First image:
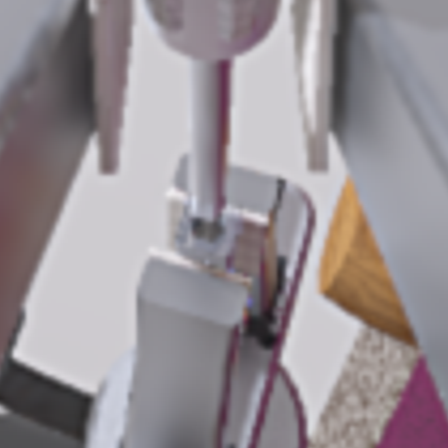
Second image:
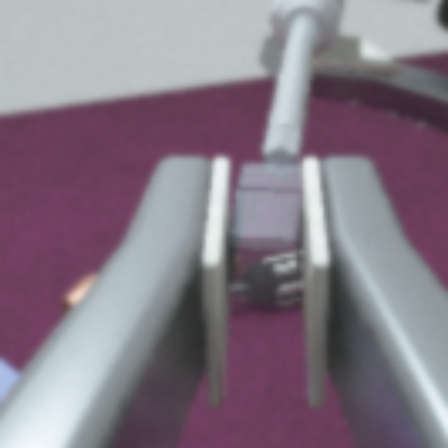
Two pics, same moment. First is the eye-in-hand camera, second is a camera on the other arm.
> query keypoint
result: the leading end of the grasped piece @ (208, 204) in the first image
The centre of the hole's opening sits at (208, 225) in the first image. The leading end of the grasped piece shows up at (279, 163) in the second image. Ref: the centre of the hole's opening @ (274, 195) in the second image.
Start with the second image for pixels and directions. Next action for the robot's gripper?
It's lined up and straight, so guide it straight in.
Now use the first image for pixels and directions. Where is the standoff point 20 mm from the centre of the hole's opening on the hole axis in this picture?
(207, 191)
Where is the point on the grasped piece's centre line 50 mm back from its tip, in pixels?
(209, 98)
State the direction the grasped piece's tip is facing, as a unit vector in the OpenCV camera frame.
[-0.01, 0.49, 0.87]
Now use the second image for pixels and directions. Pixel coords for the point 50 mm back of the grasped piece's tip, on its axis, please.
(297, 67)
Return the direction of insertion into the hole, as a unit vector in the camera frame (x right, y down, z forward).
[-0.08, 0.44, -0.89]
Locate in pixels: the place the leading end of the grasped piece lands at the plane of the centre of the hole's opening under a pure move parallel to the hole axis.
(273, 195)
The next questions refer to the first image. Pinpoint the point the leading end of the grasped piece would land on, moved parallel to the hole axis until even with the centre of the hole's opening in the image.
(208, 224)
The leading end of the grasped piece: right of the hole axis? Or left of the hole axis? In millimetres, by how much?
0 mm
